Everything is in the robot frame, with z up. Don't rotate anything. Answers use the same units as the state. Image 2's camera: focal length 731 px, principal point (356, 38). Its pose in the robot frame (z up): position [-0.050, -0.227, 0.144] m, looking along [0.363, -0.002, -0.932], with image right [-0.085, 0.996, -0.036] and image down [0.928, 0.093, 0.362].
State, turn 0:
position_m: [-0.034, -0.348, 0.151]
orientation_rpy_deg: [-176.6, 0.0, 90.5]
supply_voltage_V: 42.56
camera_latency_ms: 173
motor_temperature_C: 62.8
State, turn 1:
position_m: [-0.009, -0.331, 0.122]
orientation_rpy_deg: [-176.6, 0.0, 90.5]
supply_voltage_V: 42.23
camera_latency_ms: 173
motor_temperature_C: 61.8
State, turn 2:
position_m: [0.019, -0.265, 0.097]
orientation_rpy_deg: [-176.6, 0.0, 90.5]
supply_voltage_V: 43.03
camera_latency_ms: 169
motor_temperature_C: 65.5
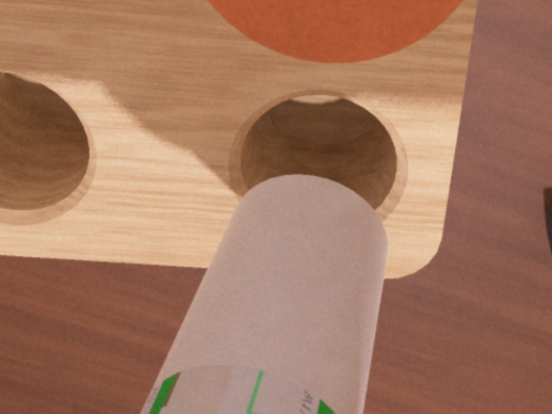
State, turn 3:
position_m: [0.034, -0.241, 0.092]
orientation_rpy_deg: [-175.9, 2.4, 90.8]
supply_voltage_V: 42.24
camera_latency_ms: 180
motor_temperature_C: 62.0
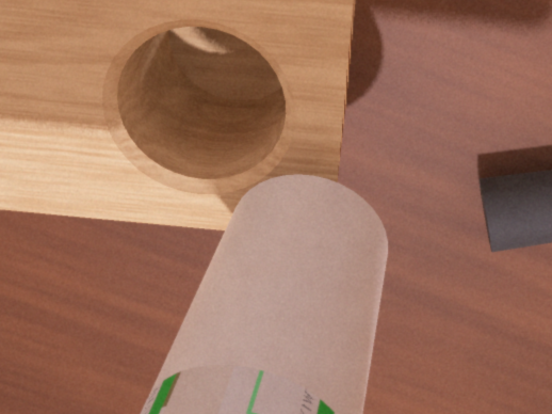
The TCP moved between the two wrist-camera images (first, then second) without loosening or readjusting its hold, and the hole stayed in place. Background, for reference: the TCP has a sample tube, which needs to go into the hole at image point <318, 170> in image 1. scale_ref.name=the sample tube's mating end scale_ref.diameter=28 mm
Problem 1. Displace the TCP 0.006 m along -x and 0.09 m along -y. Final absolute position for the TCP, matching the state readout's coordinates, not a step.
[0.028, -0.331, 0.092]

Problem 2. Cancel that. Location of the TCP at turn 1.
[-0.009, -0.331, 0.122]
